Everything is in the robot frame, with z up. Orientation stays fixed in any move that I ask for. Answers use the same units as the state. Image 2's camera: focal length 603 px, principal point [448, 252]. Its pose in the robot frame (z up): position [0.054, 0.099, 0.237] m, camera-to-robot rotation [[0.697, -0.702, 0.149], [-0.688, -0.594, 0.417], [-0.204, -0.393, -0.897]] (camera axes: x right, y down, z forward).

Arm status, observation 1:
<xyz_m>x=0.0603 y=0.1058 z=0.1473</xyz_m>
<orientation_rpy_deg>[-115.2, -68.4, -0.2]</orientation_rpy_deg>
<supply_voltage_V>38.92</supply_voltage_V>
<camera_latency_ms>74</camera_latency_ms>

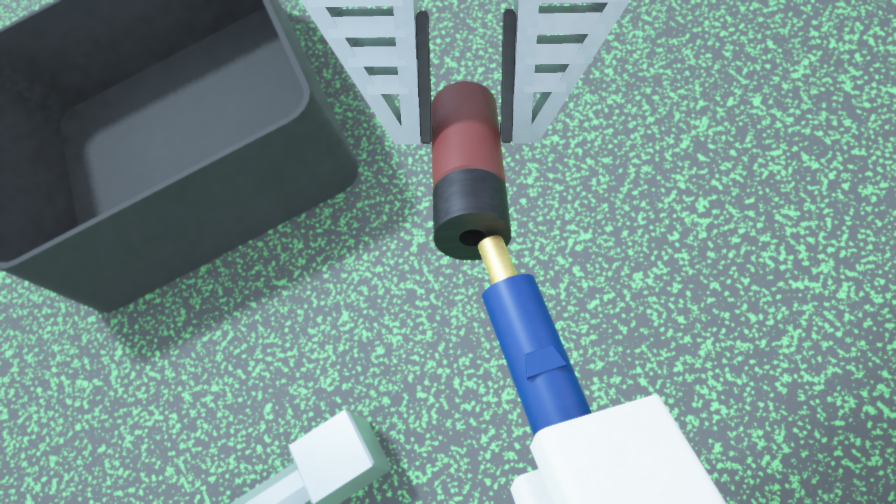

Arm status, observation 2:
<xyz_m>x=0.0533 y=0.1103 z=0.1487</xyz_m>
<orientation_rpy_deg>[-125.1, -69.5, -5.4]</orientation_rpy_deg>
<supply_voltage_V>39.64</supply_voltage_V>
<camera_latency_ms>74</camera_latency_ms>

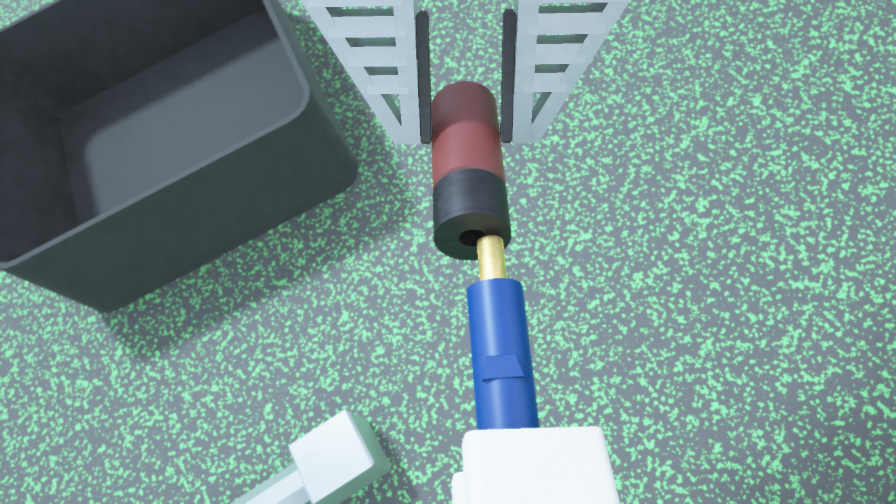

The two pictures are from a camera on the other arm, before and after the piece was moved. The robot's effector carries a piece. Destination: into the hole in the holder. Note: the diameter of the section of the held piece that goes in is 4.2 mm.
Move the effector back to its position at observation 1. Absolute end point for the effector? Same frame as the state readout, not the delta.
x=0.0603 y=0.1058 z=0.1473

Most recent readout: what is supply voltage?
39.64 V
